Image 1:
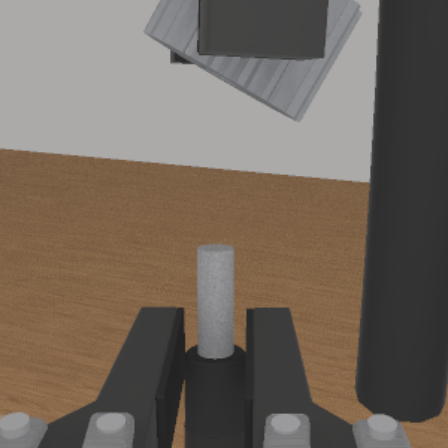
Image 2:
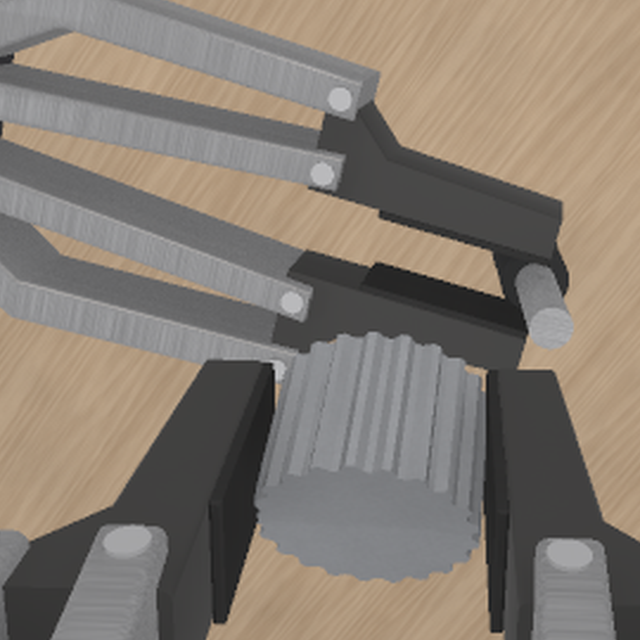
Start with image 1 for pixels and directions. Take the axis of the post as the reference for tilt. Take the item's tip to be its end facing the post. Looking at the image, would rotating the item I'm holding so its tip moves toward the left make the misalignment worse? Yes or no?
Yes

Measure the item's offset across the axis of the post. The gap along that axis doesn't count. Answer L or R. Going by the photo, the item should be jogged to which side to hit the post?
L

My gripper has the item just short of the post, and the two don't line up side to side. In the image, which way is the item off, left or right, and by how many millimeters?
Right, 1.4 mm

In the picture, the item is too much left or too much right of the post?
Too much right

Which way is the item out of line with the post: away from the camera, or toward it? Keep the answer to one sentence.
It is out of line toward the camera.
